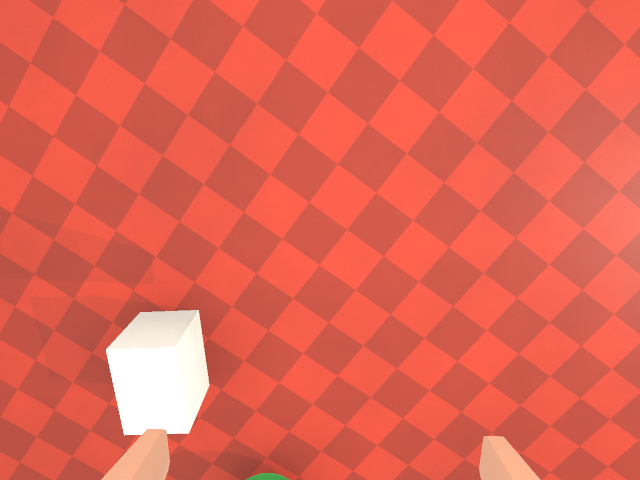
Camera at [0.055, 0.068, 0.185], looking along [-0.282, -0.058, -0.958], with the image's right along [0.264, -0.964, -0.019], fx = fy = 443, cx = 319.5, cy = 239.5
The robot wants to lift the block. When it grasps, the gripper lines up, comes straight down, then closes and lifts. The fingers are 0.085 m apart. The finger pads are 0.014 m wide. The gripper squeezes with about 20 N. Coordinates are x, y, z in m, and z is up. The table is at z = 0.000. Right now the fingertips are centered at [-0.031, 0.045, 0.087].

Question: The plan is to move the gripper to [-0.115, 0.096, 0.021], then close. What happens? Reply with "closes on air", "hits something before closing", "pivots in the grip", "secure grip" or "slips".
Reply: closes on air

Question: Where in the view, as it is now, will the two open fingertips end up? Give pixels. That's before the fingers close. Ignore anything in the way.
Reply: [79, 459] and [262, 463]

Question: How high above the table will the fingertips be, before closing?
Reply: 0.021 m
